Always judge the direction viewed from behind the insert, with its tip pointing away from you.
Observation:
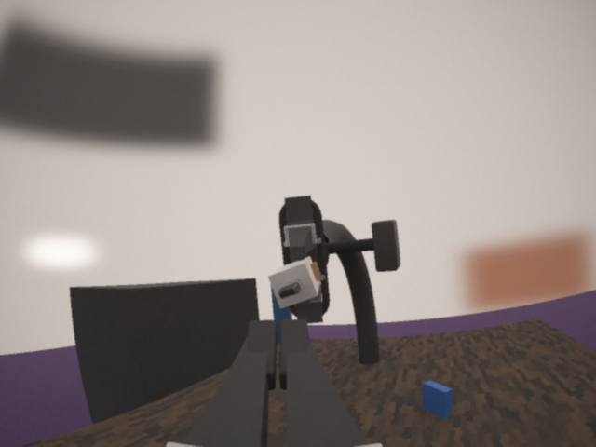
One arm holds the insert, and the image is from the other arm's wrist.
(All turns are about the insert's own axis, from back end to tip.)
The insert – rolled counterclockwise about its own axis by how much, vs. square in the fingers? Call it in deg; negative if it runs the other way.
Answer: -15
